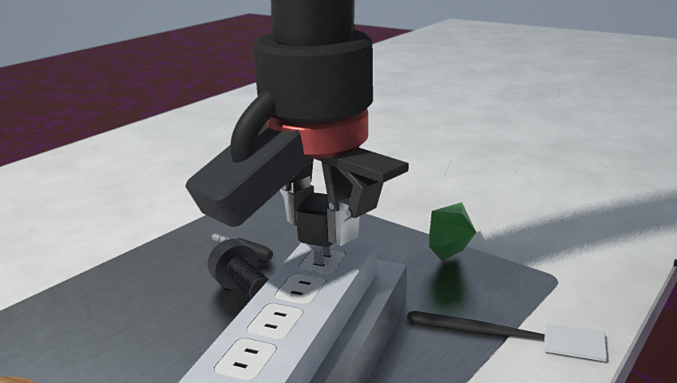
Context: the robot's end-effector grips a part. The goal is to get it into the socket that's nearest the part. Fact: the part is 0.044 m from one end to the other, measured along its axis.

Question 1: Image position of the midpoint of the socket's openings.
(322,259)
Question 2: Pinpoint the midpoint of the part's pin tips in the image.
(322,259)
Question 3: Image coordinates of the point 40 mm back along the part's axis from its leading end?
(320,207)
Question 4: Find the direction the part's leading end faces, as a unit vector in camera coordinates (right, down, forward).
[0.03, 0.91, 0.41]
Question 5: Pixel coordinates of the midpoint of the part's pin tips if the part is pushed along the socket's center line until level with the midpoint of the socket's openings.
(322,259)
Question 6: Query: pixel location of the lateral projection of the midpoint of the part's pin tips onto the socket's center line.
(322,259)
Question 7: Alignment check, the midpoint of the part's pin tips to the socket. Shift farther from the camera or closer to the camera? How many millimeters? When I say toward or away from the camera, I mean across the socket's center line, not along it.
0.0 mm
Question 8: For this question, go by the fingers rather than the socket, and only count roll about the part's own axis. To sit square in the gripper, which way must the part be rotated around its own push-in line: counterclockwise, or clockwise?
It must be rotated clockwise, by 24 degrees.
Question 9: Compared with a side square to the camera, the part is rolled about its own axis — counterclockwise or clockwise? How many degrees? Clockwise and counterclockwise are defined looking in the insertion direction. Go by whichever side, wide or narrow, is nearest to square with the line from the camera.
Clockwise, 24 degrees
